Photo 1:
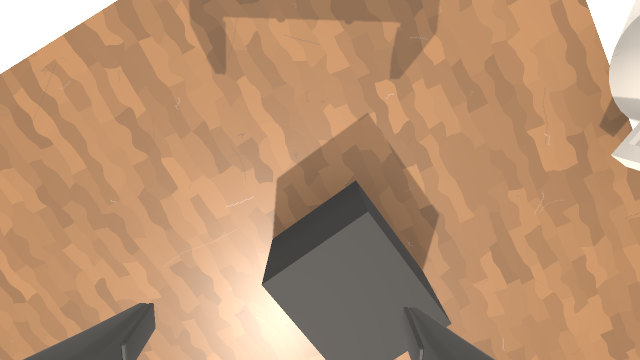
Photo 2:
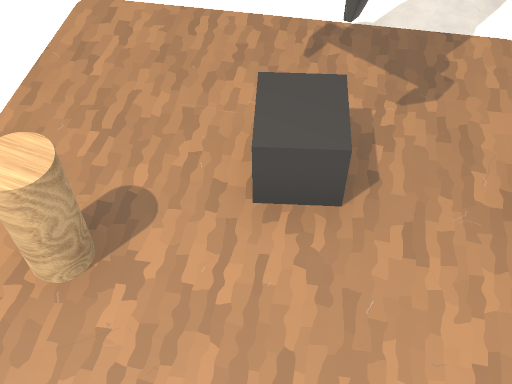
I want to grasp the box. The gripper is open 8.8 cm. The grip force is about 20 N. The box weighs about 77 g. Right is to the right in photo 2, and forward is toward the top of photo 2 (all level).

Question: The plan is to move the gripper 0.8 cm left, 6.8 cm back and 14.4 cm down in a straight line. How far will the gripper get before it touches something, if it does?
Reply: About 6.9 cm
